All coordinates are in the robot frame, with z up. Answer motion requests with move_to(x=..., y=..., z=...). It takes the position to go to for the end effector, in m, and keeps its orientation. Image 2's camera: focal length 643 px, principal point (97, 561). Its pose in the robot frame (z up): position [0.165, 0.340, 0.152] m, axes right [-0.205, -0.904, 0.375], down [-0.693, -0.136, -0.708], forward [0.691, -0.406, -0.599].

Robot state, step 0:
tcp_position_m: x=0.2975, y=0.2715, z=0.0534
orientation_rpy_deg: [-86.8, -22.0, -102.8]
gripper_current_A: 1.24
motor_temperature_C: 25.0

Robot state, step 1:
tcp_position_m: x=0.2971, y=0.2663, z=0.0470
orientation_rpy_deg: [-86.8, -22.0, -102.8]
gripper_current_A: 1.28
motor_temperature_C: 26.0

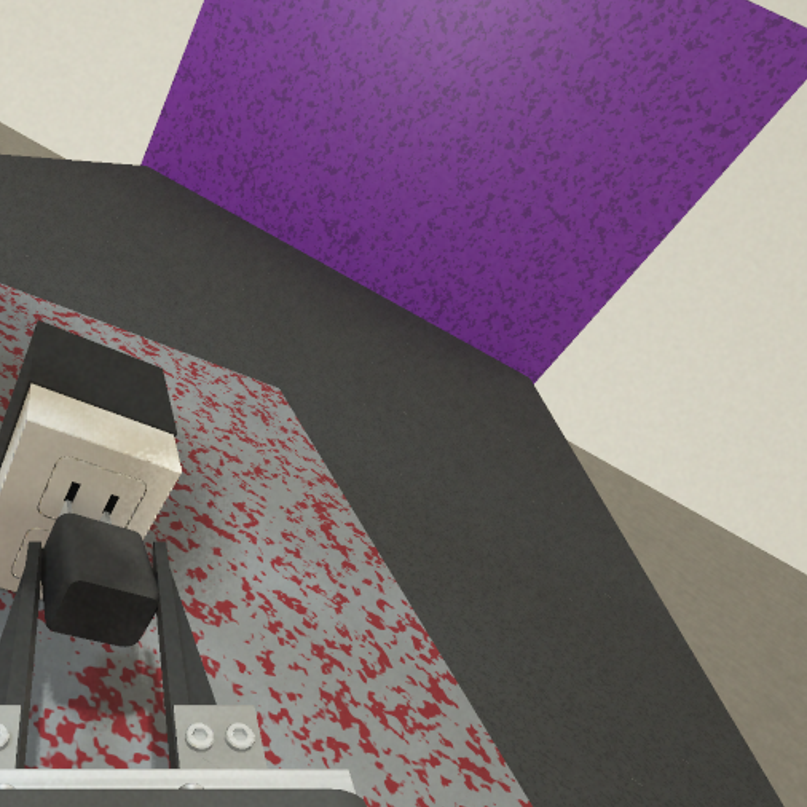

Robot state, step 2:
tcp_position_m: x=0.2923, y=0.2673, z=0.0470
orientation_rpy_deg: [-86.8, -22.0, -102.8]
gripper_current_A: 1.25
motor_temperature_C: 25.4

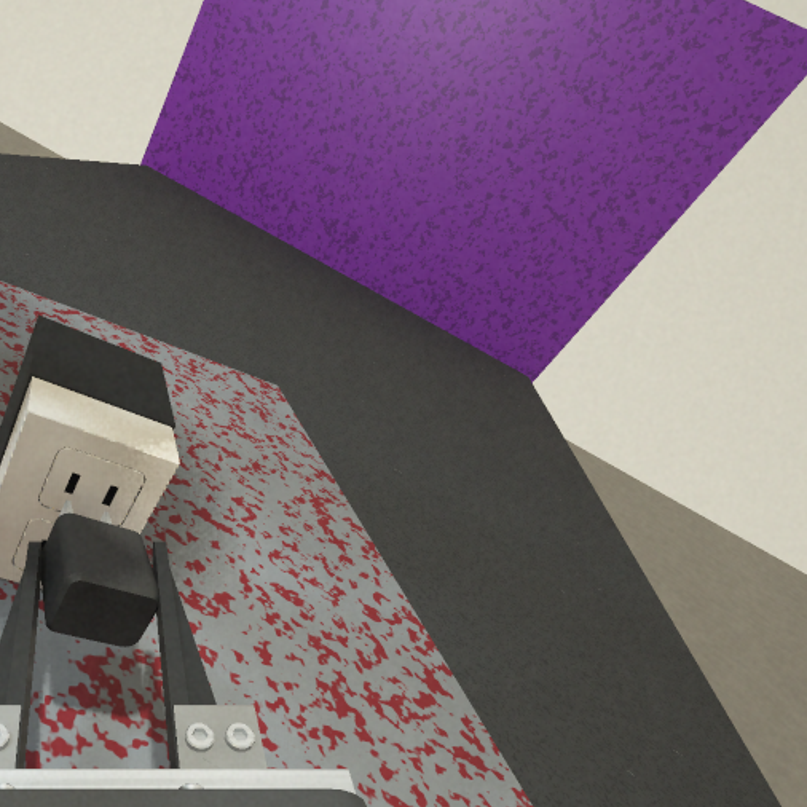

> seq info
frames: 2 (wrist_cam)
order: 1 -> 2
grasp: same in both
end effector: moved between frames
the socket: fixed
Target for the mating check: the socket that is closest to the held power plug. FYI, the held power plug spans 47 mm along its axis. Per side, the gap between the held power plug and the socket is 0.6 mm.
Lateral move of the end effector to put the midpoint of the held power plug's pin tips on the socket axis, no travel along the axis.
move_to(x=0.2922, y=0.2667, z=0.0521)

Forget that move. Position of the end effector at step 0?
x=0.2975, y=0.2715, z=0.0534
